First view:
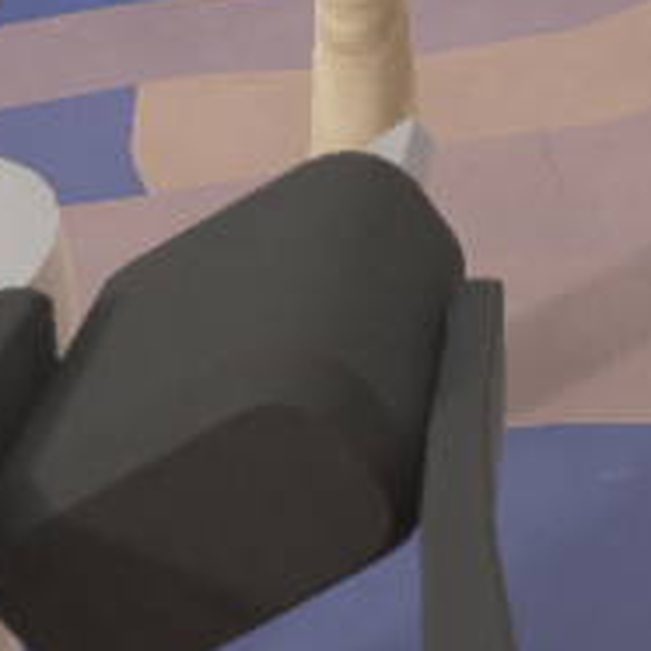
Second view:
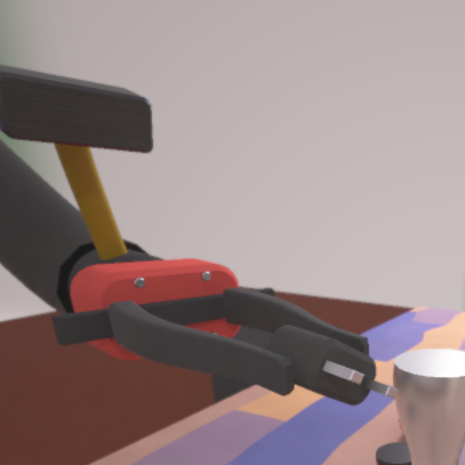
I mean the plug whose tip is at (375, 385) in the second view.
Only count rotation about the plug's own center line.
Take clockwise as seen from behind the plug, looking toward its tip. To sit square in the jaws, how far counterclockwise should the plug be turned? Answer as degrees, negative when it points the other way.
-32
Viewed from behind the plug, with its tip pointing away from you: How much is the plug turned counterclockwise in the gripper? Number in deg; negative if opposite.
+32
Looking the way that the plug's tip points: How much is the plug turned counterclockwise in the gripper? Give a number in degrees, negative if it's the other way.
+32
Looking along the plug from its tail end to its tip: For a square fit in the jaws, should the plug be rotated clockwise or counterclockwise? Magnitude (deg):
Clockwise, 32 deg
